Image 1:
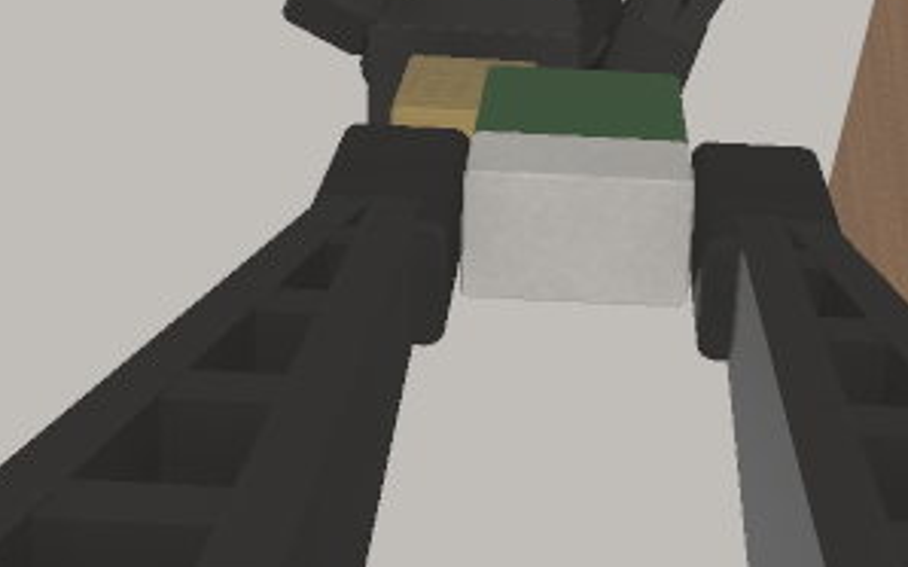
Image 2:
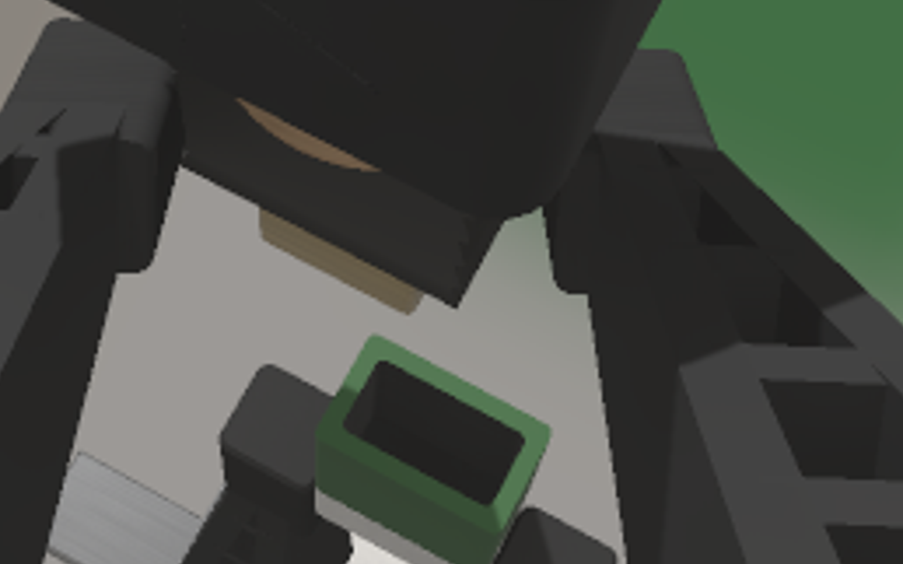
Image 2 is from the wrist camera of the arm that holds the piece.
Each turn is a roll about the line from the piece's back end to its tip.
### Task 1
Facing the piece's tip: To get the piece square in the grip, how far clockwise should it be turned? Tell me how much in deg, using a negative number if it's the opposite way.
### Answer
26
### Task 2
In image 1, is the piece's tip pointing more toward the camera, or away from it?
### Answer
Toward
